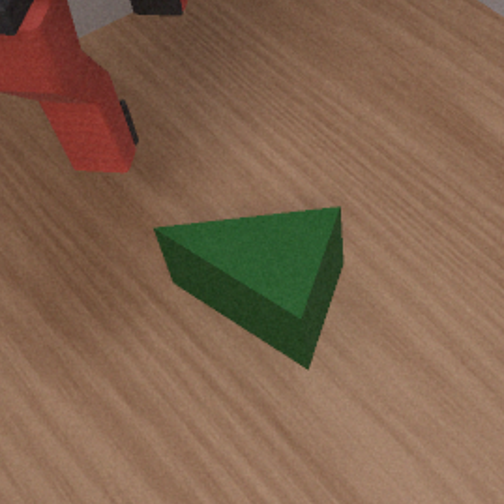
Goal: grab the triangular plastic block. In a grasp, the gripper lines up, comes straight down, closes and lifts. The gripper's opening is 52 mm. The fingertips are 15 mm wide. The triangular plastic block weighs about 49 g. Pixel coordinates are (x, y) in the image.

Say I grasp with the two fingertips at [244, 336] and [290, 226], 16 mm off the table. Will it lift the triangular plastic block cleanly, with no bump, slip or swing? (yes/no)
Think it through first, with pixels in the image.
Way in: clear.
The fingers overlap it by 18 mm from their tips.
Width at the pads: 38 mm
Once gripped, the pads press on it about 20° from head-on.
Weight: about 49 g
Center of mass: [269, 277], 1 mm horizontally from the middle of where it's gripped
The pads can hold that.
Answer: yes
